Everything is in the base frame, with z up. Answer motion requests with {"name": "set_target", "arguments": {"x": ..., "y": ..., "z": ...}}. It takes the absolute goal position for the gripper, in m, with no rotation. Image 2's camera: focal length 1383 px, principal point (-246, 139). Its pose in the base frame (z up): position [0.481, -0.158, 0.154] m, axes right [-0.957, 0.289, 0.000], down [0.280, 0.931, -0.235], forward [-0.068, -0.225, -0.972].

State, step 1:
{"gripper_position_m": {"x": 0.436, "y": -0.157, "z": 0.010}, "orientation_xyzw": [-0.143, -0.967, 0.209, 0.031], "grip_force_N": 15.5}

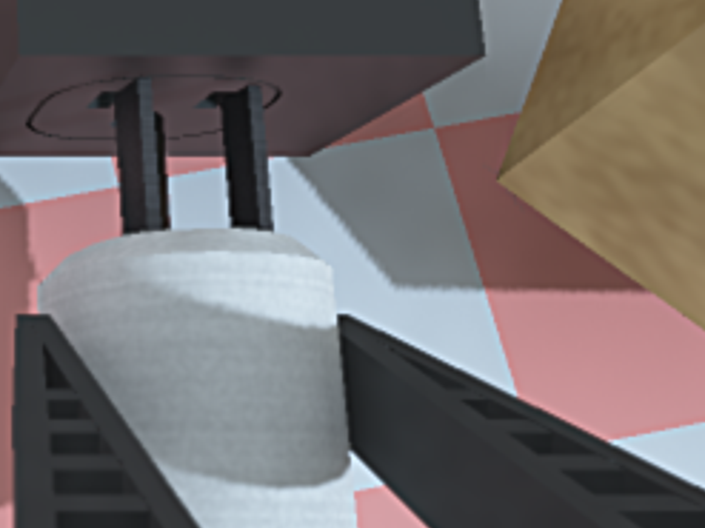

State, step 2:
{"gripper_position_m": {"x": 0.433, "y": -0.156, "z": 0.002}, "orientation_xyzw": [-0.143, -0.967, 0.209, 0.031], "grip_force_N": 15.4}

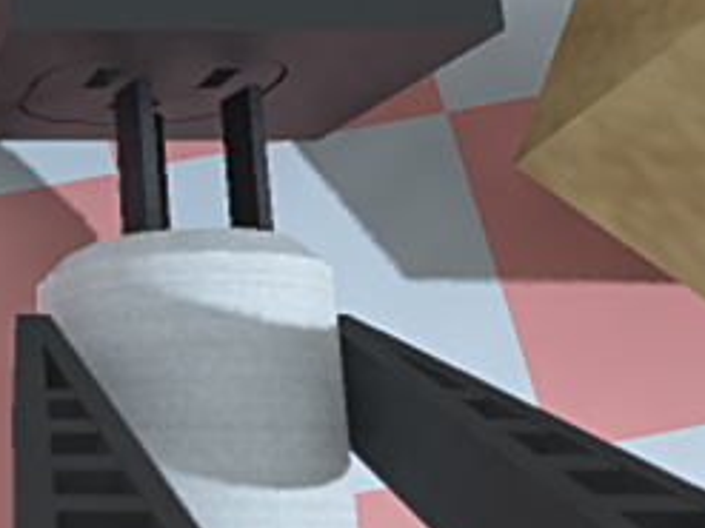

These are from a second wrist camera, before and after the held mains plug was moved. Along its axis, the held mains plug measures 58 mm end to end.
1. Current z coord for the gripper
0.002 m
